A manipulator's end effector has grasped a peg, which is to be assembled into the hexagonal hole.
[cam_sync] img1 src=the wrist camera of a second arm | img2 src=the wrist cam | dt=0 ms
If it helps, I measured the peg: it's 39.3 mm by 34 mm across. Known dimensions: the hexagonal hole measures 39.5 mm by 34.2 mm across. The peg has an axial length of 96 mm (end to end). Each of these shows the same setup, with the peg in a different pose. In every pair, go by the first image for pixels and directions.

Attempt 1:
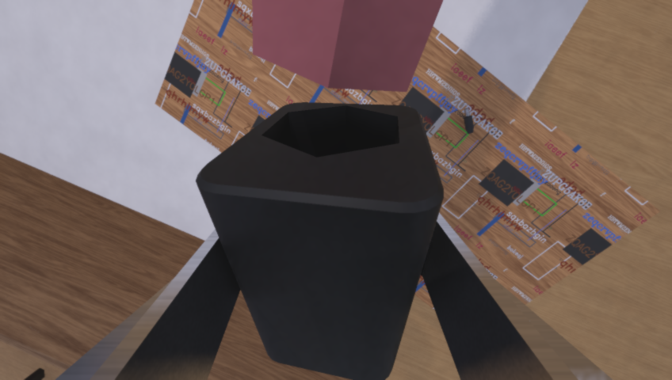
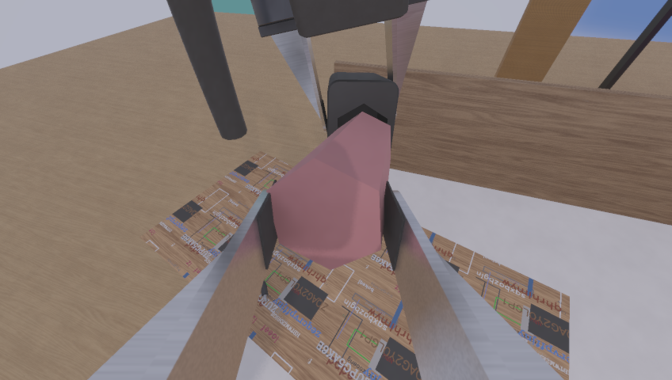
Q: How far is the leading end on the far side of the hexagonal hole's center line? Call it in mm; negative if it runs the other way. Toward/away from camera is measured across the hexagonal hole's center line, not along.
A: 2

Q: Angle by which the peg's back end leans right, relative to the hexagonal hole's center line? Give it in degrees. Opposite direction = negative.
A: 13

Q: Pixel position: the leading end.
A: [334, 62]

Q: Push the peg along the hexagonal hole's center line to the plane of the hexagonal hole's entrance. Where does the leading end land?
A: [335, 122]

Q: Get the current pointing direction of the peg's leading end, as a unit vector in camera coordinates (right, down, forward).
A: [-0.20, 0.74, 0.65]

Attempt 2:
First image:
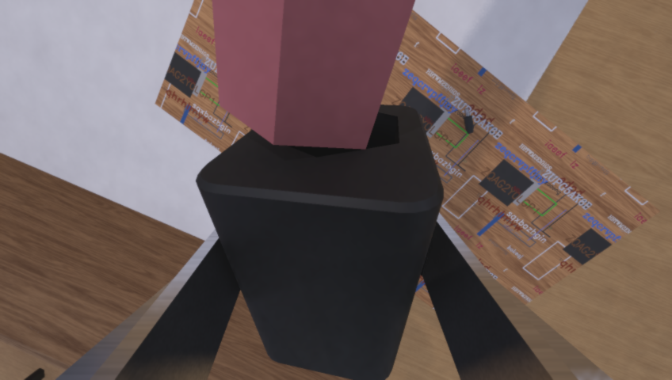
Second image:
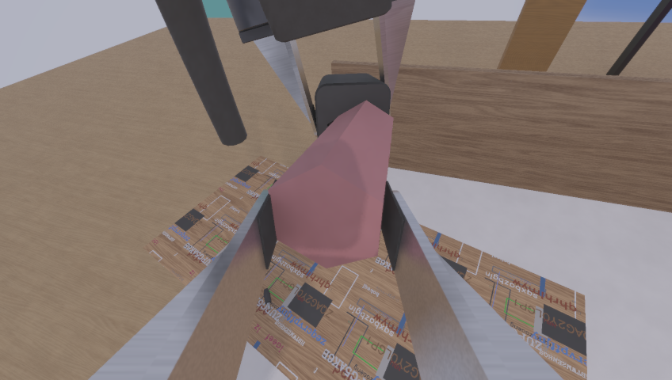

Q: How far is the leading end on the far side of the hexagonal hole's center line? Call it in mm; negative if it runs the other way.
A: -3

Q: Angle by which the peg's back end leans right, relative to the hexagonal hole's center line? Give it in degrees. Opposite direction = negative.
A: 13

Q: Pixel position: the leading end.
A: [305, 113]

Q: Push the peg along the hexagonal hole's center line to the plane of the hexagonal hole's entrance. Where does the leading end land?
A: [306, 130]

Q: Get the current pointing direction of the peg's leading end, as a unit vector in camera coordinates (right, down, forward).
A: [-0.22, 0.78, 0.59]

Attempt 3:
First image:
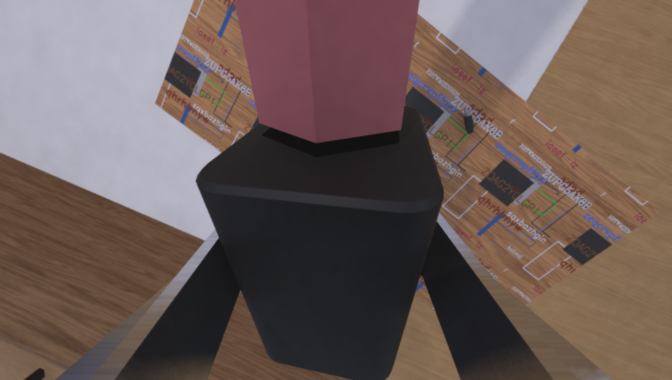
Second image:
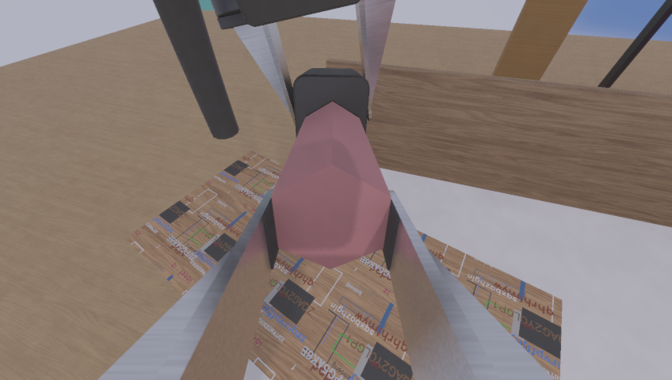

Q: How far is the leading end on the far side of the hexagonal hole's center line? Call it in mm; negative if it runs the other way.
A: 0

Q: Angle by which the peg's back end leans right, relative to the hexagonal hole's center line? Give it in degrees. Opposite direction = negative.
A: 0

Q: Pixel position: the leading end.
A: [334, 113]

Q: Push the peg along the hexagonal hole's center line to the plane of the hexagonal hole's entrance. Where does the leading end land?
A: [334, 125]

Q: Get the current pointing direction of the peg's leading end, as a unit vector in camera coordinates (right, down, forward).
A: [0.02, 0.82, 0.57]

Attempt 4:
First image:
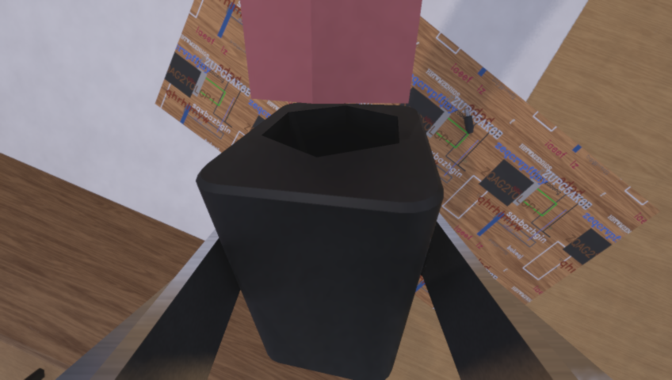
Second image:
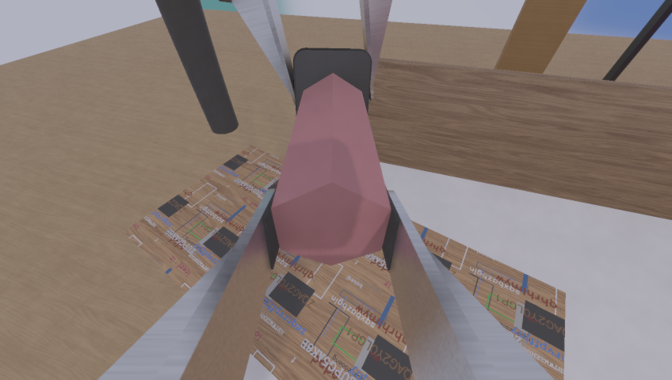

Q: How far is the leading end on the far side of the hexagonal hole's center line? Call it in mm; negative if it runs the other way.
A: -3

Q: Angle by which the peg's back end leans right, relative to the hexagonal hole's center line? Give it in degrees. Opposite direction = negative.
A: 2

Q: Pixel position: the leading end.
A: [334, 98]

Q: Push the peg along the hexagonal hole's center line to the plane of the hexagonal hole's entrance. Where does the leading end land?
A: [334, 128]

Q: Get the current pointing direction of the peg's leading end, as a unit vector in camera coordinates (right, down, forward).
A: [-0.02, 0.92, 0.40]
